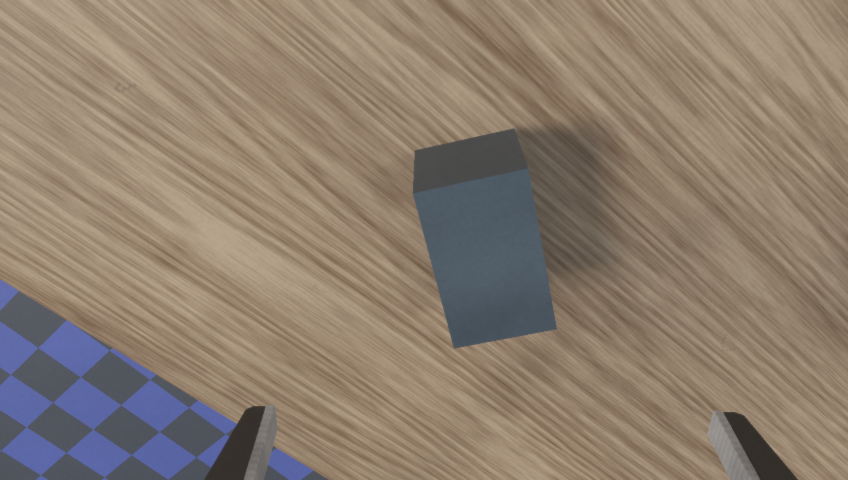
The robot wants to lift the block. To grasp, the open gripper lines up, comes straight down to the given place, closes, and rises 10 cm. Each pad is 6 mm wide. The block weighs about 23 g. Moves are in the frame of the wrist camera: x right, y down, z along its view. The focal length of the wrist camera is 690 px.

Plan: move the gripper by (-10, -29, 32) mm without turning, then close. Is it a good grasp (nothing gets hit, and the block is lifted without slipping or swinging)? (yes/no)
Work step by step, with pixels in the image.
Open fingertips: (263, 265) and (614, 269)
Their height above the table: 10 mm
Way in: clear.
The fingers overlap it by 15 mm from their tips.
Width at the pads: 24 mm
Once gripped, the pads press on it head-on.
Weight: about 23 g
Center of mass: (484, 237), 10 mm horizontally from the middle of where it's gripped
The pads can hold that.
Answer: yes
